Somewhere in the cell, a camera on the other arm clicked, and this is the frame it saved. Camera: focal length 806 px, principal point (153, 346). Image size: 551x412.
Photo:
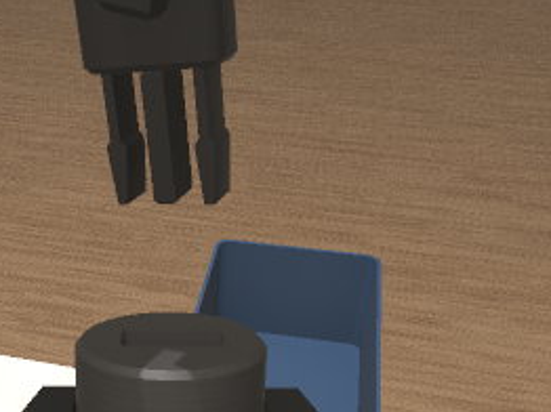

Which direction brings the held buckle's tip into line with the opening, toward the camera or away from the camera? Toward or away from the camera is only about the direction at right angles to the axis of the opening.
away
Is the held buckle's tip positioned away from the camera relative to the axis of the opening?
no
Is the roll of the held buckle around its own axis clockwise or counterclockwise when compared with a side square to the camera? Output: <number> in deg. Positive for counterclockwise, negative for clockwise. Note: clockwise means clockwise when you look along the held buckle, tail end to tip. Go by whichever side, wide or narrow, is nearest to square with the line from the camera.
-23
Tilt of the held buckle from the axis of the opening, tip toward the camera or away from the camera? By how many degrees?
7° away
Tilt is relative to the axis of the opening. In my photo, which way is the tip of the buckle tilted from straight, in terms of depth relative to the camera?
Away from the camera
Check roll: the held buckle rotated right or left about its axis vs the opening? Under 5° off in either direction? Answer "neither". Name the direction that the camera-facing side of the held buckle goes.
left
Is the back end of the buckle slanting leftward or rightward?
It slants leftward.
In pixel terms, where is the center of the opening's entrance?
(172, 338)
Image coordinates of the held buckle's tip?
(174, 197)
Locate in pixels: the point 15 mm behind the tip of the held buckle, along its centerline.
(164, 100)
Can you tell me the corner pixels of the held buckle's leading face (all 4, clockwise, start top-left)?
(117, 204), (137, 190), (230, 190), (214, 205)
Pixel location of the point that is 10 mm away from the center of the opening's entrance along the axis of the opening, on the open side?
(173, 284)
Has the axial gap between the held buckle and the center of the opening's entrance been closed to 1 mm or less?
no
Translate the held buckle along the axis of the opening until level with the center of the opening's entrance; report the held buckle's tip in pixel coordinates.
(172, 355)
